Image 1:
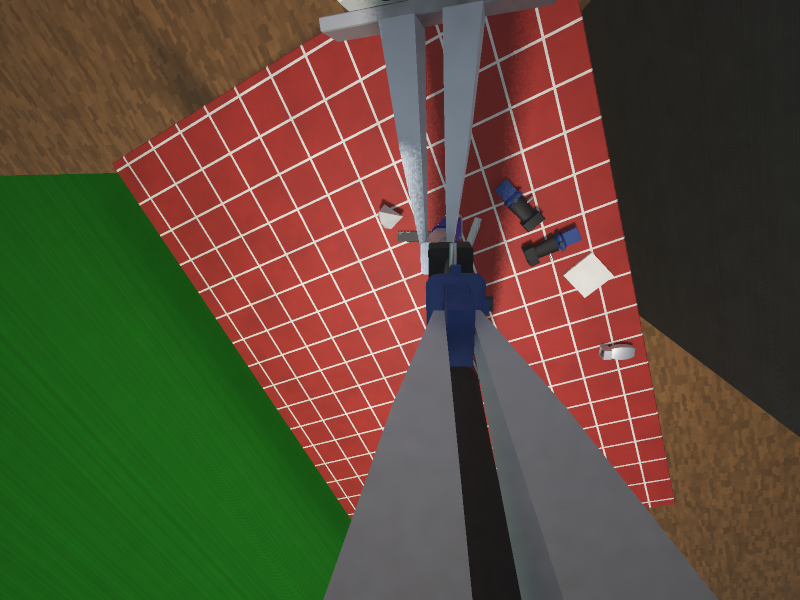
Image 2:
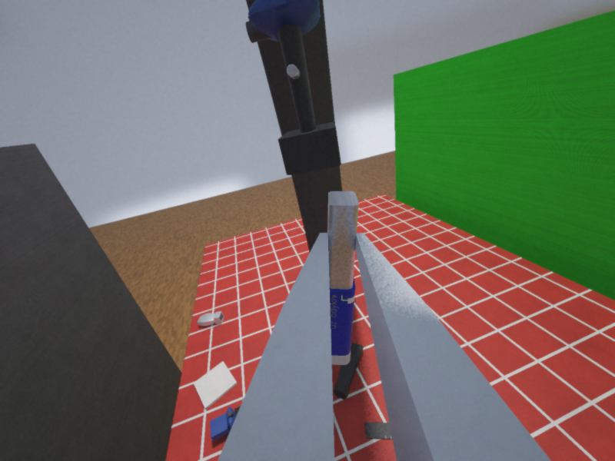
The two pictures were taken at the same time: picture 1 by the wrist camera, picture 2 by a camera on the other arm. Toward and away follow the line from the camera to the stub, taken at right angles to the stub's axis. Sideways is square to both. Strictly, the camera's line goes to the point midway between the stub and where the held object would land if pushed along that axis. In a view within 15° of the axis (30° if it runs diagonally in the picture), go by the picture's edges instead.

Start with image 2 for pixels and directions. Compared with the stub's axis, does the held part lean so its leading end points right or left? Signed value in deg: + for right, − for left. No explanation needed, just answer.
10
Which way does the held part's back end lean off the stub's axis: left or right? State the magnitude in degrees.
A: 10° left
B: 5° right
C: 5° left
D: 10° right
A
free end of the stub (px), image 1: (431, 258)
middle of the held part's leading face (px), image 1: (449, 267)
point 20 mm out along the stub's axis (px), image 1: (424, 269)
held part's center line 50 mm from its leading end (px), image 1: (455, 306)
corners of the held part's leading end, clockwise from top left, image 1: (428, 242), (470, 241), (469, 292), (429, 292)
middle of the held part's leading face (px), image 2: (314, 162)
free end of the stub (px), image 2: (342, 197)
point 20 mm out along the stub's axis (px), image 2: (344, 151)
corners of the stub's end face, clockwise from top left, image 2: (328, 191), (354, 191), (359, 205), (328, 205)
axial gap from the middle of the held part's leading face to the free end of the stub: 15.4 mm
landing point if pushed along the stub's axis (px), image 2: (315, 197)
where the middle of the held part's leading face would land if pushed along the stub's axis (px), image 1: (452, 259)
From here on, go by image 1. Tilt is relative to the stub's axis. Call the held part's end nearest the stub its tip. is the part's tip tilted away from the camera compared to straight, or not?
yes
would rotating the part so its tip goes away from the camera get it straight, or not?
no
